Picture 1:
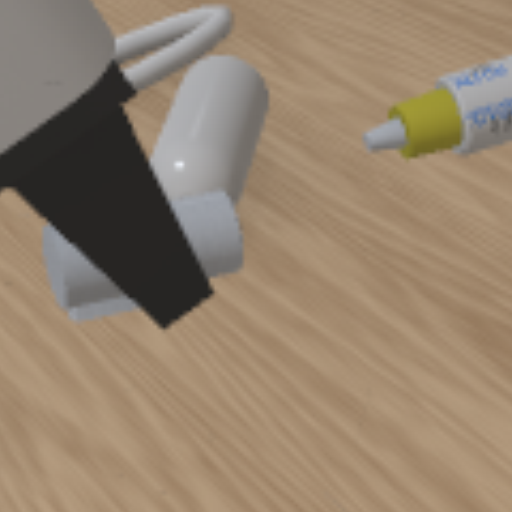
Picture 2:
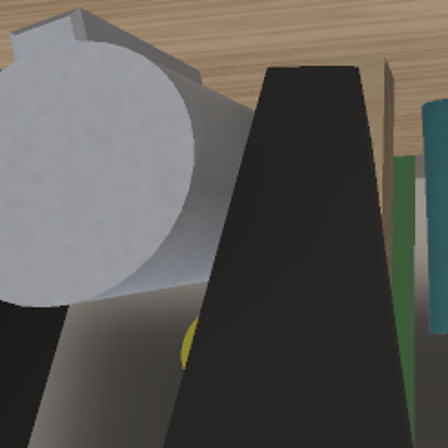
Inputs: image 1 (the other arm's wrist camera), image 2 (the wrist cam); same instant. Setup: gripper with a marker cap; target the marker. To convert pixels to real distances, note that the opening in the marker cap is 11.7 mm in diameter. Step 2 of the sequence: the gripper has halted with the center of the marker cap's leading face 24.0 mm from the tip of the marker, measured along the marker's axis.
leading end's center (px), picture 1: (230, 230)
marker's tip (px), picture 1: (367, 142)
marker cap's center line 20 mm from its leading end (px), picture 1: (117, 254)
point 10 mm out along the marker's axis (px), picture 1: (311, 159)
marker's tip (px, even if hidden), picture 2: (206, 348)
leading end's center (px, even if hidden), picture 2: (227, 191)
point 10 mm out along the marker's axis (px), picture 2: (176, 348)
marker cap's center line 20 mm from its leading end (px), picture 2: (140, 178)
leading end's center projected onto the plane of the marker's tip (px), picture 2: (285, 224)
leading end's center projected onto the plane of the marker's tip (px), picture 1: (358, 190)
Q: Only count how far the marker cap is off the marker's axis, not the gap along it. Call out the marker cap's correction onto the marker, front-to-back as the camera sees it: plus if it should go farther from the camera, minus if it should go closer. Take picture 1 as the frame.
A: -12.3 mm
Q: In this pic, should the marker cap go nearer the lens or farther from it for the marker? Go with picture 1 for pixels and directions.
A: Nearer
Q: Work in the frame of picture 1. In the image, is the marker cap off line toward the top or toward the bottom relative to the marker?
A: Toward the bottom
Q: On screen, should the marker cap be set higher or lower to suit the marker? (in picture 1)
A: higher
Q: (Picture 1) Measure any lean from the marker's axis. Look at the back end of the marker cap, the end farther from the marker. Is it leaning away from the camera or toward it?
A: Toward it
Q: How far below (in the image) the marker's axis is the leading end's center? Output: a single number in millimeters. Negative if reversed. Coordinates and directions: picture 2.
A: -12.5
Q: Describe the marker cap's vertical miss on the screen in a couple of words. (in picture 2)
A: Too far up
